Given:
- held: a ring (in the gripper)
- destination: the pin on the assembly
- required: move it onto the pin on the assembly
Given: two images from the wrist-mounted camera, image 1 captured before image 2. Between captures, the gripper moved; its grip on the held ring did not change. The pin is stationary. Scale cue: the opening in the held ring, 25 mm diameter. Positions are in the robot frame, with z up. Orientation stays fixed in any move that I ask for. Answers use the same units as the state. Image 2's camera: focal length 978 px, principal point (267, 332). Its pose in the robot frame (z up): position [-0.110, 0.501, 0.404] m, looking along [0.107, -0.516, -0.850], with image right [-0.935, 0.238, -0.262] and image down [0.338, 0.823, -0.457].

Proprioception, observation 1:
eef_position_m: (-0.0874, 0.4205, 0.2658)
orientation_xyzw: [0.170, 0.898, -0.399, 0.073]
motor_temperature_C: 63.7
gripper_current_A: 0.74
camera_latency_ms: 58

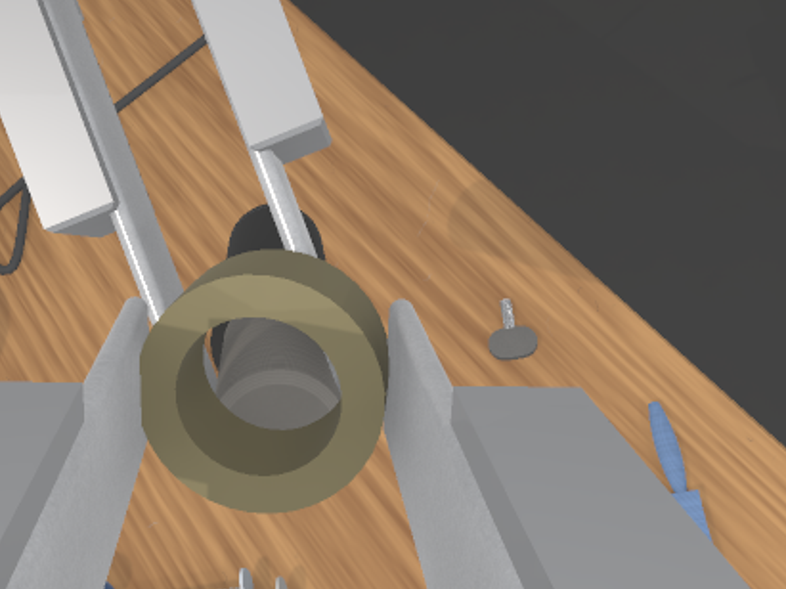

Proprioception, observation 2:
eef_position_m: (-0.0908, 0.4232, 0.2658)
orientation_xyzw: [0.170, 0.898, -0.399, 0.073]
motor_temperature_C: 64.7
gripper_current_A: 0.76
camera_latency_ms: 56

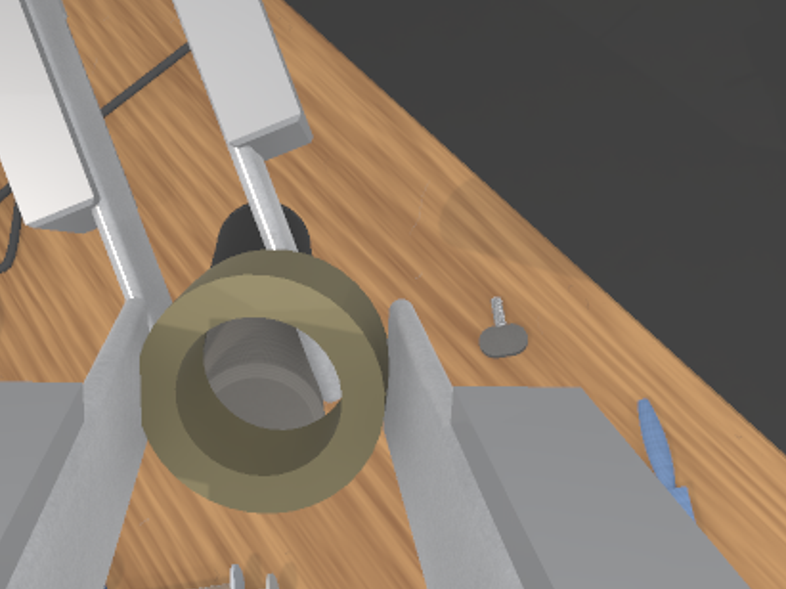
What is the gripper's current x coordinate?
-0.0908
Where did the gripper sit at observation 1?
(-0.0874, 0.4205, 0.2658)
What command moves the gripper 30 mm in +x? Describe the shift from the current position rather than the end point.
(0.0300, 0.0000, 0.0000)
